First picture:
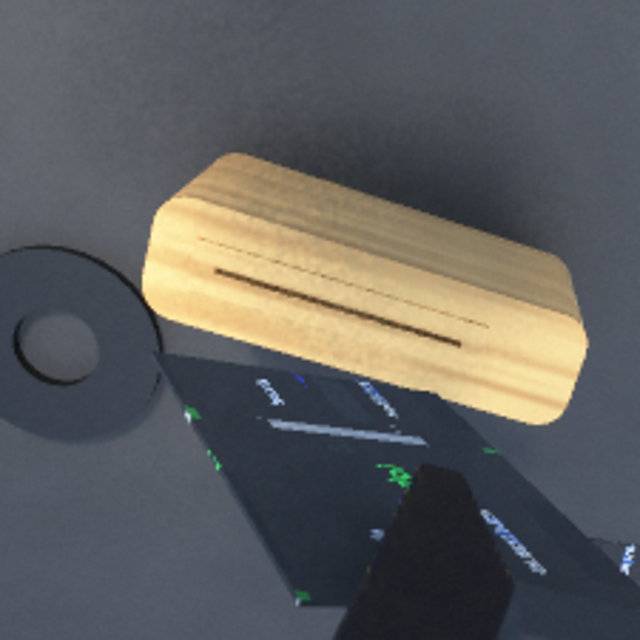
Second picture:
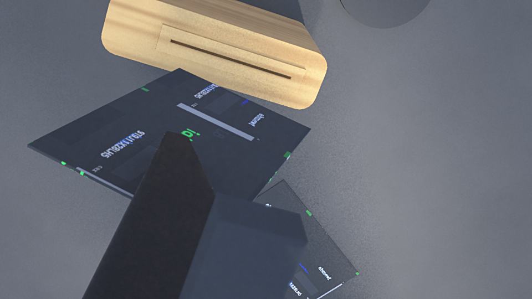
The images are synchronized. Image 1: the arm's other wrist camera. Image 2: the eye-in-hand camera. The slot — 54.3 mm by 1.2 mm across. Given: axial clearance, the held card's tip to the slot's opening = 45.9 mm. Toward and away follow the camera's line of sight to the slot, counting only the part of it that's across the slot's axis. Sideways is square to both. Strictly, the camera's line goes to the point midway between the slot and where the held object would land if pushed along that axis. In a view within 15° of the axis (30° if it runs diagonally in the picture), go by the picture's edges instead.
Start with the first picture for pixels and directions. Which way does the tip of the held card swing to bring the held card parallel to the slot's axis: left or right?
right

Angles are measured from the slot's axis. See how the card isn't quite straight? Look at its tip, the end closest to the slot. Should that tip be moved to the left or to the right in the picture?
Right

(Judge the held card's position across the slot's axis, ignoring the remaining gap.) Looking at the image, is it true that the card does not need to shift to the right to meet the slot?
No

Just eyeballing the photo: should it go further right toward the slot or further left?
It should go further right.

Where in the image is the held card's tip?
x=302, y=375

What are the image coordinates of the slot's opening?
x=340, y=308

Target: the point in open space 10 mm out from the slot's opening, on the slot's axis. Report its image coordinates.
x=335, y=321

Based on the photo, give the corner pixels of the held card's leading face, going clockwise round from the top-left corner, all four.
x=159, y=351, x=429, y=391, x=427, y=395, x=158, y=356

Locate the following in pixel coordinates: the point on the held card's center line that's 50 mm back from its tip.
x=400, y=491

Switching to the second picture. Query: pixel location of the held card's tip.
x=243, y=98

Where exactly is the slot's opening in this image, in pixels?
x=232, y=60

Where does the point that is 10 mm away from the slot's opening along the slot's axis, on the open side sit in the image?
x=233, y=67

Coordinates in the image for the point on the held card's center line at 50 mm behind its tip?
x=184, y=143

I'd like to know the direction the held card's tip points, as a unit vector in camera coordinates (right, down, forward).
[0.31, -0.34, 0.89]

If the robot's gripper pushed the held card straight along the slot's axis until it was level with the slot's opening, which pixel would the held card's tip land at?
x=236, y=61

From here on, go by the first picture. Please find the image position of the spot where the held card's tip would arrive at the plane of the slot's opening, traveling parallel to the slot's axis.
x=331, y=306
